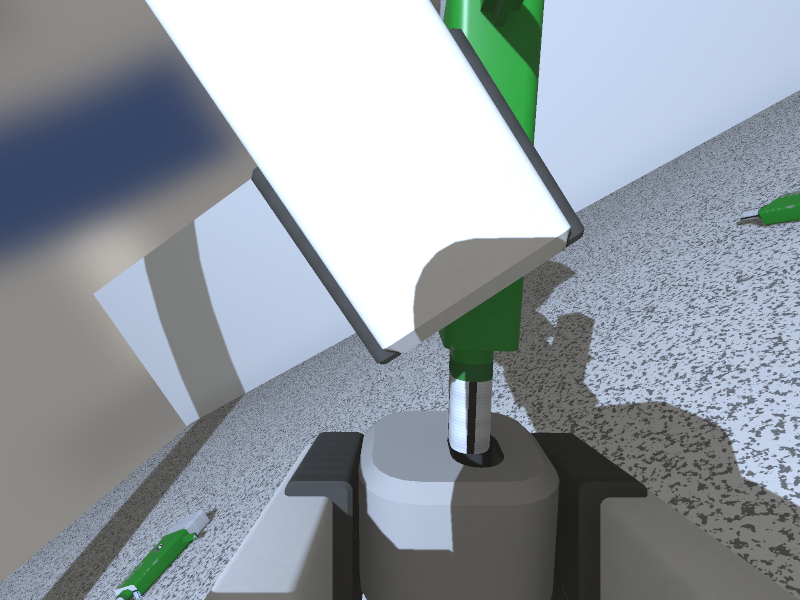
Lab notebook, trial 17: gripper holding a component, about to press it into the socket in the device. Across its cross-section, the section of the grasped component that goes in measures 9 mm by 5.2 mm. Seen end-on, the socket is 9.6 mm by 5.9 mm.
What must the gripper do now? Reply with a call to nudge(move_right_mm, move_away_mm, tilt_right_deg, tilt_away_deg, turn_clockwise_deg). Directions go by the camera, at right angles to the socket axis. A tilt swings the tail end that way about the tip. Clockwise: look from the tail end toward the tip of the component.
nudge(1.0, -1.2, -1, -2, -1)
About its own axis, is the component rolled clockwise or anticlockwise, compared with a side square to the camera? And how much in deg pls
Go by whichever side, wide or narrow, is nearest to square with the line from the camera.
anticlockwise, 8 deg
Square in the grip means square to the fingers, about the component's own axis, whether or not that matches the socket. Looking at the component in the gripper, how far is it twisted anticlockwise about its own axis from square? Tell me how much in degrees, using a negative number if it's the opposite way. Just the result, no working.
0
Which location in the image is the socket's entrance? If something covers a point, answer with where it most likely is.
[474, 447]
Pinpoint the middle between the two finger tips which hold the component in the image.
[460, 285]
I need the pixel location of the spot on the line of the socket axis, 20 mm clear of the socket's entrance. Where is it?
[478, 298]
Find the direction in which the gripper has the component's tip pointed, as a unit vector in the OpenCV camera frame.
[-0.02, 0.99, 0.12]
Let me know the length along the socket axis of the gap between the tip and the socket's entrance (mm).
0.3 mm
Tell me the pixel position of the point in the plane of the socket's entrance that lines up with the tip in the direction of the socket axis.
[467, 442]
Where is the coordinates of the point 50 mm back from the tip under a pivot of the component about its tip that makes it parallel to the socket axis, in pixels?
[477, 42]
